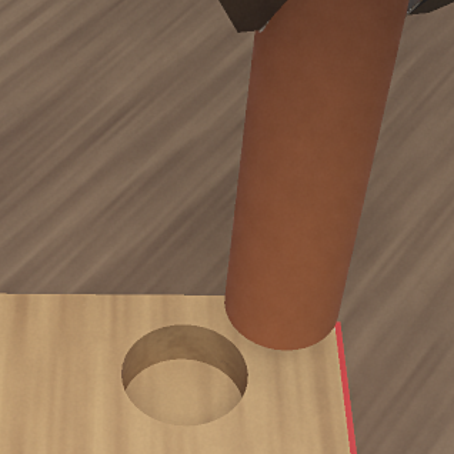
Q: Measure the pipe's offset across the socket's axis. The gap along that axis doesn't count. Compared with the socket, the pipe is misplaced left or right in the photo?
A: Right
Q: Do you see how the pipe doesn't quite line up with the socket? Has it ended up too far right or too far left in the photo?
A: It's ended up too far right.
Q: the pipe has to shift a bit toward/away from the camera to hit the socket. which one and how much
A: toward, 11 mm
